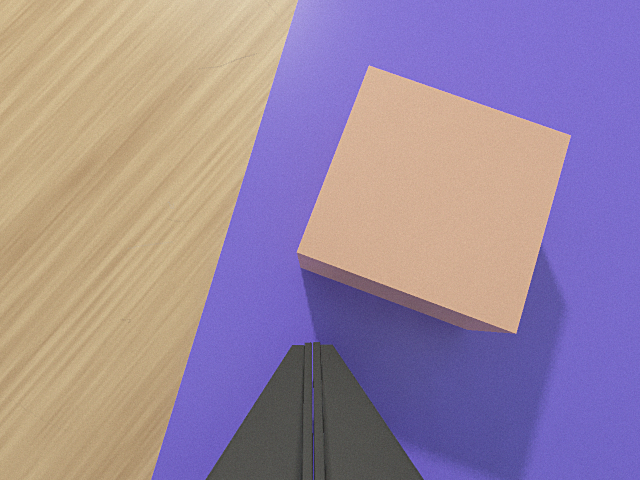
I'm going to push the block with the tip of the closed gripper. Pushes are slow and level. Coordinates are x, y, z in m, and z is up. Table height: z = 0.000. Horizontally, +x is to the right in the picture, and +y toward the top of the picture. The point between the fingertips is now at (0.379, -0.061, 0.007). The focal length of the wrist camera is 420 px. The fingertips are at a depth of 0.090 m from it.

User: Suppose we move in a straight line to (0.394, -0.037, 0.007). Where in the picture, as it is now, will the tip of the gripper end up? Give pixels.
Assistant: (384, 266)

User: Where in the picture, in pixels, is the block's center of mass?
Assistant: (422, 208)

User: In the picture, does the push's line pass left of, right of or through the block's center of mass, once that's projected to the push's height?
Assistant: Through it

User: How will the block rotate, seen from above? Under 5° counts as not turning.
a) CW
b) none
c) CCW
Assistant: b

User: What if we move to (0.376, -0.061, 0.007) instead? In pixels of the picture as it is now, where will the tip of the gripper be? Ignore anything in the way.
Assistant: (299, 375)
